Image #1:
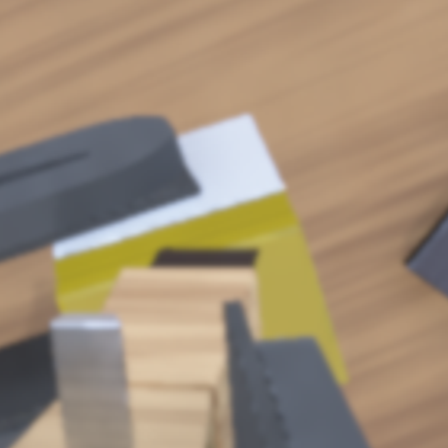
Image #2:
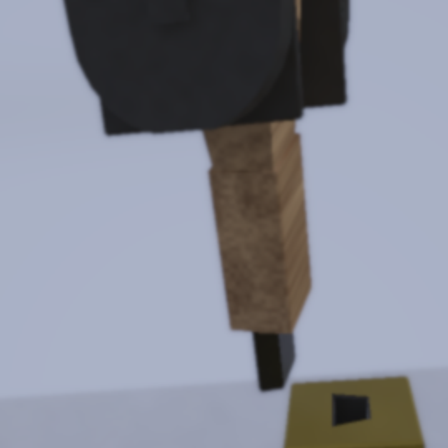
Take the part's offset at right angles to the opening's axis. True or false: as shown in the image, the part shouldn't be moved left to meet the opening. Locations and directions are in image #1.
False

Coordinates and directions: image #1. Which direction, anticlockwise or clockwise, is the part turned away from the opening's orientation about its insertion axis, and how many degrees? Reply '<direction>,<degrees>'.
clockwise,12

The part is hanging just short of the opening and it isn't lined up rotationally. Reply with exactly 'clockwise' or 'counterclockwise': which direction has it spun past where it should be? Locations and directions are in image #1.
clockwise

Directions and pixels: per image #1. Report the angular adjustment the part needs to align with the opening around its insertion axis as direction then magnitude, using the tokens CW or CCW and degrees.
CCW 12

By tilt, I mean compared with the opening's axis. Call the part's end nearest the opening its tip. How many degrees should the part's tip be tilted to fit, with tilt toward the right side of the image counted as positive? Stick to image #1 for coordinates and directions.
-16°

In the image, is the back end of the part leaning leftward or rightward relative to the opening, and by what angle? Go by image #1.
Leftward, 16°

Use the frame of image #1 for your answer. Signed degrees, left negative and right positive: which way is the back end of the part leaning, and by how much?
-16°

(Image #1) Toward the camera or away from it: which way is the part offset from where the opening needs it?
Toward

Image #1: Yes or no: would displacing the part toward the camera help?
No

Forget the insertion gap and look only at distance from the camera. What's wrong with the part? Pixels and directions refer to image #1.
Too close to the camera.
